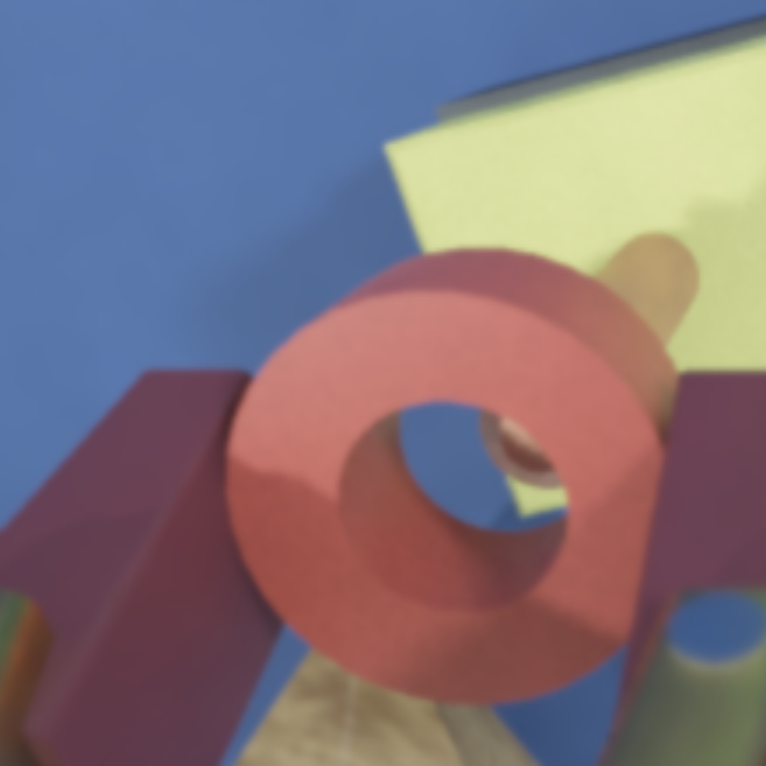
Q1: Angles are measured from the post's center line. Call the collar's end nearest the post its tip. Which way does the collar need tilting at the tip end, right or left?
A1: Right
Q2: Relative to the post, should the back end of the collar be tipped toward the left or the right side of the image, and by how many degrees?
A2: Toward the left side, 2 degrees
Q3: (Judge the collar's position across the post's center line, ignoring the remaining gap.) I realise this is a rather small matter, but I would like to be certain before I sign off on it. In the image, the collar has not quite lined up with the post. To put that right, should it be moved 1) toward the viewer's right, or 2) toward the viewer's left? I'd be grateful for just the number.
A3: 1
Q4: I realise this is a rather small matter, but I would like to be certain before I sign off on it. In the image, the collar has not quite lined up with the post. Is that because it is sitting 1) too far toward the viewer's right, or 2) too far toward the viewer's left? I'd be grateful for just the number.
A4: 2
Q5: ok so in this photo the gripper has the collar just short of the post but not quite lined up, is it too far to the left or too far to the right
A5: too far to the left
